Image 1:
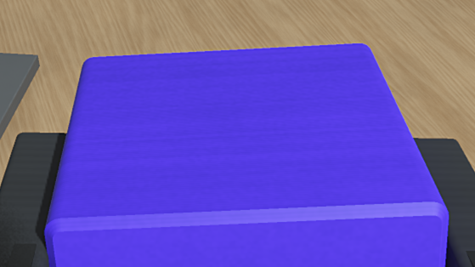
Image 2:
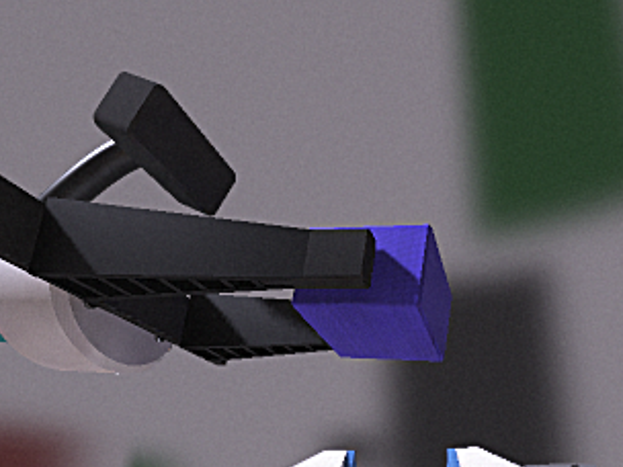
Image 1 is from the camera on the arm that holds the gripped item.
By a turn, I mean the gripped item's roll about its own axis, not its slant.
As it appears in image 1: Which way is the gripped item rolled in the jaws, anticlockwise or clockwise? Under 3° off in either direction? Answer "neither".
anticlockwise

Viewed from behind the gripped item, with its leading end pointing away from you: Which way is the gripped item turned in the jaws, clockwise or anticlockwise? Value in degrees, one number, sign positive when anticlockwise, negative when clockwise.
4
